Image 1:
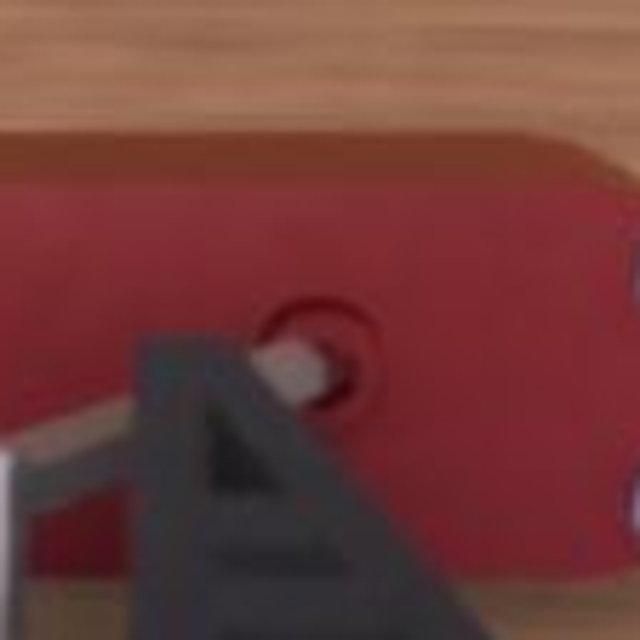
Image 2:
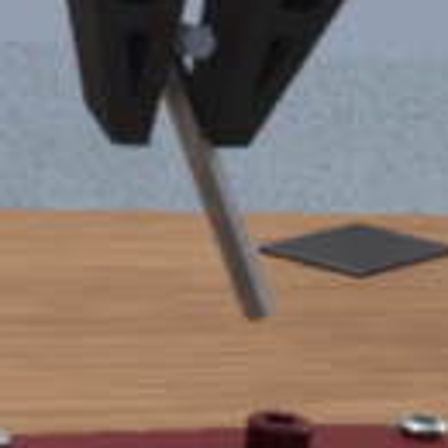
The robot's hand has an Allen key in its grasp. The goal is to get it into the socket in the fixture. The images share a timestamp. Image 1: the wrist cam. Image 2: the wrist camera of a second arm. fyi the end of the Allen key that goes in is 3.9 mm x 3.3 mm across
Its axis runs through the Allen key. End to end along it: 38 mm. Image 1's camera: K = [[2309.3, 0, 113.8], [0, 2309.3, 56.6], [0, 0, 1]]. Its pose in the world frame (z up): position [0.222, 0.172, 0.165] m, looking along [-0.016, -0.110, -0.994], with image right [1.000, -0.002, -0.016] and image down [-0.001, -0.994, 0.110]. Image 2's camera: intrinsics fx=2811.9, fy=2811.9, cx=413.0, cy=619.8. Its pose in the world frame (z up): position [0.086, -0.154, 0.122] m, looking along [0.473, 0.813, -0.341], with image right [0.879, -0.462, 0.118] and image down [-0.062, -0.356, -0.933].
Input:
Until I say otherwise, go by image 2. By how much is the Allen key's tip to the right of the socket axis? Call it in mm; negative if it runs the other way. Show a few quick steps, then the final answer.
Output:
Tip at [259, 315], socket at [279, 419]
Gap along the axis ≈ 12.0 mm
Pushed straight in, it lands at [249, 411]
Its miss has a component of 30.7 px left
Scale that way ≈ 8.31 px/mm
Offset = 30.7 / 8.31 = 3.7 mm
So: -3.7

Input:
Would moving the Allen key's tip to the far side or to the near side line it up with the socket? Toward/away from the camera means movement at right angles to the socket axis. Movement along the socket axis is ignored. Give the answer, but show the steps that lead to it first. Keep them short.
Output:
Image 2: tip at [259, 315], socket at [279, 419]
Image 1: tip at [295, 372], socket at [323, 376]
Let g be the gap along the axis, d the offset away from image 2's camera, and s the offset to the right in image 2
s ≈ -3.7 mm
In image 2 it looks 12.1 mm out along the axis: 0.96 g + 0.28 d = 12.1
In image 1 it looks -0.7 mm out along the axis: 0.25 g - 0.7 d + 0.66 s = -0.7
Solving: g = 12.1 mm, d = 1.8 mm
So: near side

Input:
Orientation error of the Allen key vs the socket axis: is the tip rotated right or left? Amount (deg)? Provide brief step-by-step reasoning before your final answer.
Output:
Tip at [259, 315]
30 mm back along its center line: [175, 80]
If it were straight, that would be at [285, 63]
The difference has a component of 107.5 px left
At about 8.71 px/mm, that's 107.5 / 8.71 = 12.3 mm
Its tail end leans asin(12.3 / 30) = 24° that way, so its tip points right
So: right, 24°

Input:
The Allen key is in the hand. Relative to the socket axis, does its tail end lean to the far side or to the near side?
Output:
near side
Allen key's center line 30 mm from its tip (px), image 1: [49, 466]
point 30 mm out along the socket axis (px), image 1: [369, 530]
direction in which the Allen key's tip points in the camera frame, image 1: [0.43, -0.02, 0.90]
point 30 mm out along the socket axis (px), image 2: [306, 173]
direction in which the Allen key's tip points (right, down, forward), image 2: [0.30, 0.85, 0.44]
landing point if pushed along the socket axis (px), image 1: [282, 323]

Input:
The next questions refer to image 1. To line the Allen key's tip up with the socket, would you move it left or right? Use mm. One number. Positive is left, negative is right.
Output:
-2.5

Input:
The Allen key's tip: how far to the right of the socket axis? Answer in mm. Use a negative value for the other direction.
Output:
-2.5
